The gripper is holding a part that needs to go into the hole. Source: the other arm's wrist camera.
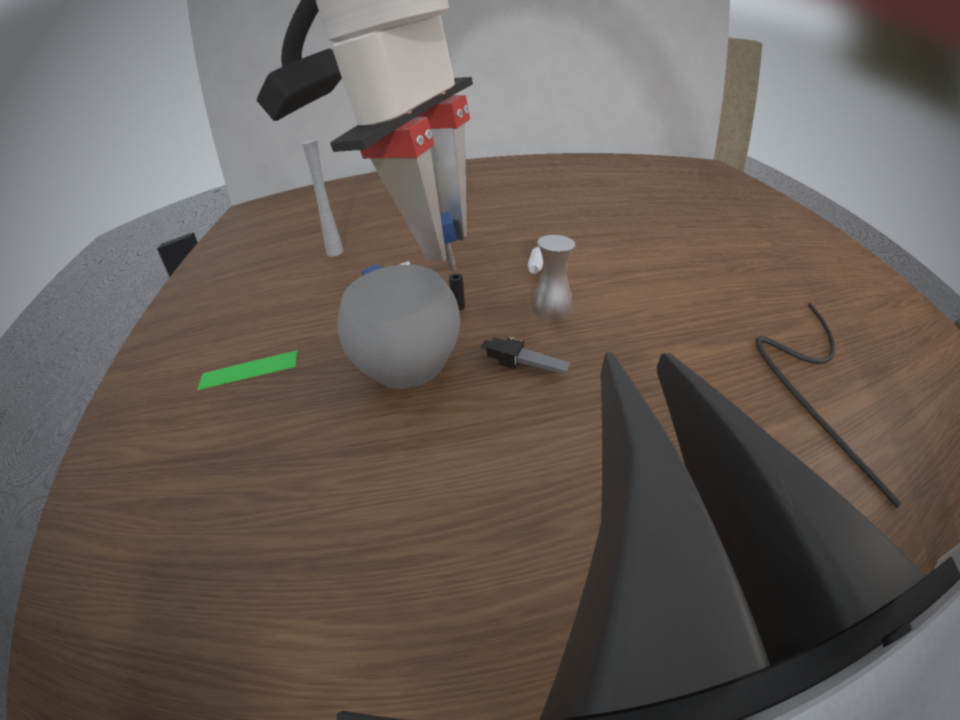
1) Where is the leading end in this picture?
[453, 269]

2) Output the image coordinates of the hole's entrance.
[455, 277]

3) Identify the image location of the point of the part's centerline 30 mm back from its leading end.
[444, 236]

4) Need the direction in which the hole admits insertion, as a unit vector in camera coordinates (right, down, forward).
[0.05, 0.74, 0.68]

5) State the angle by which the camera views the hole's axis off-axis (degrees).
60°

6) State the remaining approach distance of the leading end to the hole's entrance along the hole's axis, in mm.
7 mm

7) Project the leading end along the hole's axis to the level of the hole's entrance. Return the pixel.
[453, 277]

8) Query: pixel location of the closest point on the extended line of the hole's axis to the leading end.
[454, 268]

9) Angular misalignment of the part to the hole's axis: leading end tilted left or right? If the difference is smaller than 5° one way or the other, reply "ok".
Right

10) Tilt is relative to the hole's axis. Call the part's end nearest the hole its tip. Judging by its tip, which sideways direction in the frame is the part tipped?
Right

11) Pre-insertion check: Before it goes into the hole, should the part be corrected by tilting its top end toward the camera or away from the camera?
Its top end should be tilted 9° away from the camera.

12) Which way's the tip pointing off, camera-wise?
Away from the camera.

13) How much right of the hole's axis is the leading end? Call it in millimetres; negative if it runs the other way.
-1

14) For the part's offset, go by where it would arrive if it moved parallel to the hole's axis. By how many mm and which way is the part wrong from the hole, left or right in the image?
1 mm left
